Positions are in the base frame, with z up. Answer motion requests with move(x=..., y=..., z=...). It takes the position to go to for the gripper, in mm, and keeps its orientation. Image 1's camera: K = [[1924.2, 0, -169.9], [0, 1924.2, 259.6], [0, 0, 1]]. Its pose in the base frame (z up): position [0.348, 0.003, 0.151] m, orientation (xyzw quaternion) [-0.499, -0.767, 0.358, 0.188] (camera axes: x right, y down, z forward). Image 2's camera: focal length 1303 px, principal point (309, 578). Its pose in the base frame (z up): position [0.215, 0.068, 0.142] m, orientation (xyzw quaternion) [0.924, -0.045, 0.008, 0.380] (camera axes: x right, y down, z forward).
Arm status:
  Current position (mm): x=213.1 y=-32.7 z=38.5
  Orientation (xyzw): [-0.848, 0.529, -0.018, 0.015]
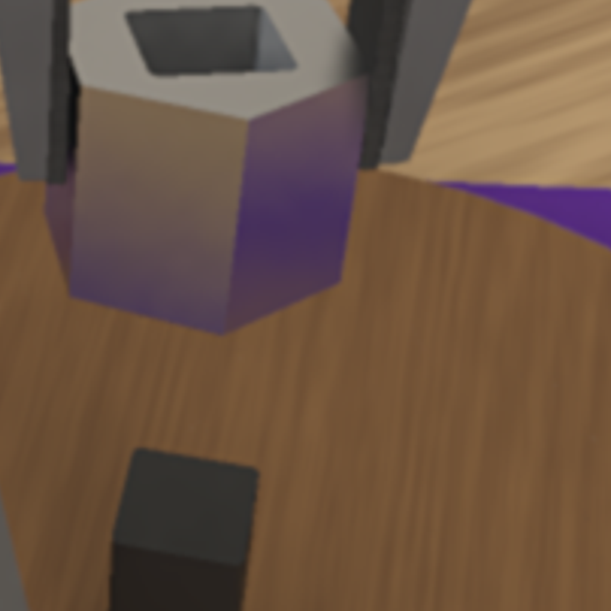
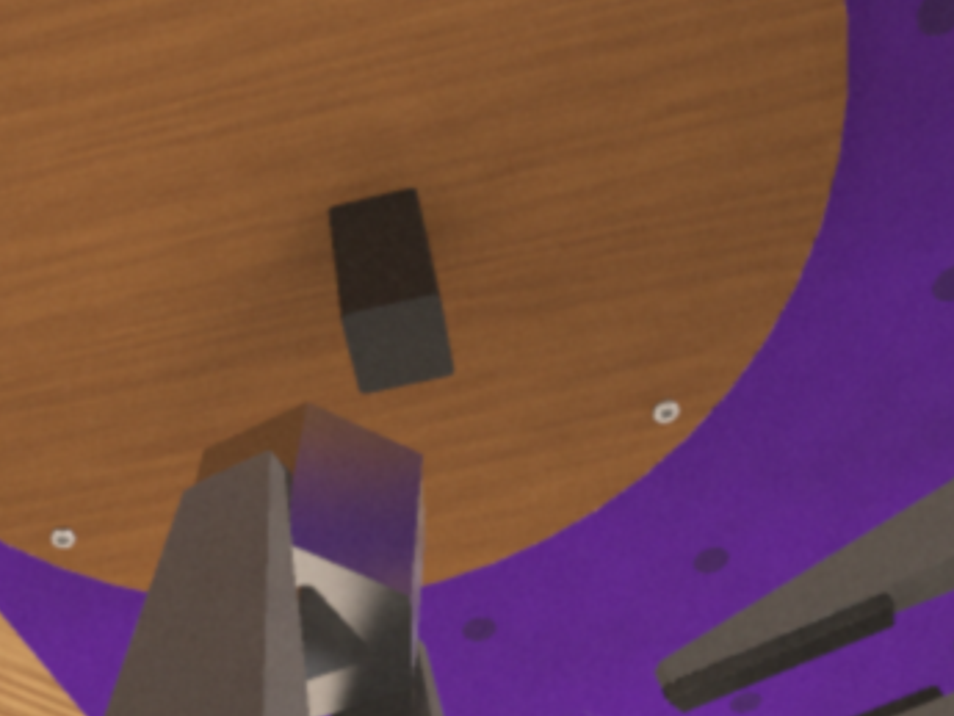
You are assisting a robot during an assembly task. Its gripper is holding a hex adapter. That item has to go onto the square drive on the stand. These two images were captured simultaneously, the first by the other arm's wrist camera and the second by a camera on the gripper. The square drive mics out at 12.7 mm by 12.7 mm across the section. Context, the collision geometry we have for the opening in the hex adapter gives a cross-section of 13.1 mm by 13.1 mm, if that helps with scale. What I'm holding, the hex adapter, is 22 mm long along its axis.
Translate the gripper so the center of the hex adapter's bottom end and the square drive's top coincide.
move(x=225.1, y=-27.7, z=16.7)

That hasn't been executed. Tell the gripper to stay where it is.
move(x=213.1, y=-32.7, z=38.5)
